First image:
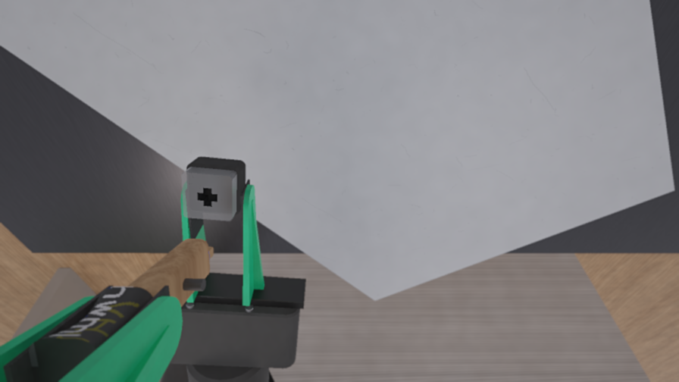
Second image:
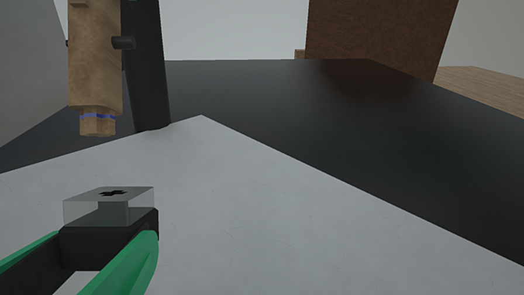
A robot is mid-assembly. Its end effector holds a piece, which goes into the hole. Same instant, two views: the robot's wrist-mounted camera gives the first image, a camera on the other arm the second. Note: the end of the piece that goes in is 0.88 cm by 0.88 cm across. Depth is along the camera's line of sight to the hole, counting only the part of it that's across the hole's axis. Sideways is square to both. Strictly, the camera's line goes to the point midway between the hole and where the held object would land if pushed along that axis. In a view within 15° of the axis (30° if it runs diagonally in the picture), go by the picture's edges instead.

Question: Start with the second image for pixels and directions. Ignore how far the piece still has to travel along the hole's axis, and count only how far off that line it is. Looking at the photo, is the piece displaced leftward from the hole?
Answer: Yes
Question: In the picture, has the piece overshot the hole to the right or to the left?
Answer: It has overshot to the left.
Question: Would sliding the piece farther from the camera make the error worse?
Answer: No
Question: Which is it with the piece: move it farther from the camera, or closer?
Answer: Move it farther from the camera, 15.2 mm.
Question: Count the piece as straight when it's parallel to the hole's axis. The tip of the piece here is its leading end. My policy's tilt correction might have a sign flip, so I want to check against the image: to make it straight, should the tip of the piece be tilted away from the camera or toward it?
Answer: The tip should be tilted away from the camera.
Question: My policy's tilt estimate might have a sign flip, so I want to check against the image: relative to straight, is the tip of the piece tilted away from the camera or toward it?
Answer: The tip is tilted toward the camera.
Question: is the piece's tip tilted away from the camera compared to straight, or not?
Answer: no
